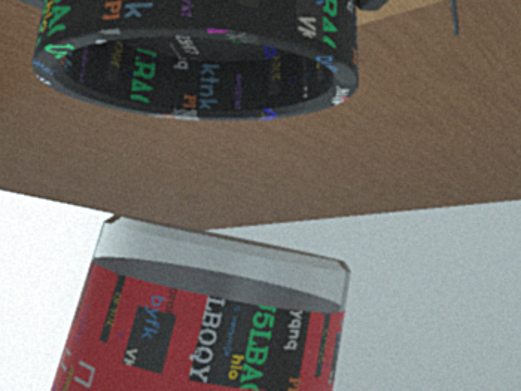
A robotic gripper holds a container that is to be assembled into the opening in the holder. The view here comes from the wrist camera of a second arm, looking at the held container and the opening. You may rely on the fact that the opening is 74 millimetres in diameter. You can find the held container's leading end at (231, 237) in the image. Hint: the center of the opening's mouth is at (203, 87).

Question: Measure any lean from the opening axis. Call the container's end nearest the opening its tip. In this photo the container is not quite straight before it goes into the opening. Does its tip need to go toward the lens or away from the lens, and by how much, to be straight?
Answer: Away from the lens, 2.6°
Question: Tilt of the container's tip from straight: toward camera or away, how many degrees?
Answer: Toward, 2.6°
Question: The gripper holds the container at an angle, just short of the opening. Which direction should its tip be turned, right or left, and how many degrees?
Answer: Left, 10.6 degrees
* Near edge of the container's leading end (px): (234, 241)
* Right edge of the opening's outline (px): (332, 93)
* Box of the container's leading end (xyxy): [114, 214, 344, 261]
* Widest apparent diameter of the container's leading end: 235 px
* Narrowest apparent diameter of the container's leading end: 5 px
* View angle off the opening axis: 74.2°
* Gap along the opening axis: 40 mm
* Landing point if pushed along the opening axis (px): (239, 93)
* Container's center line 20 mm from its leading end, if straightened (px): (226, 322)
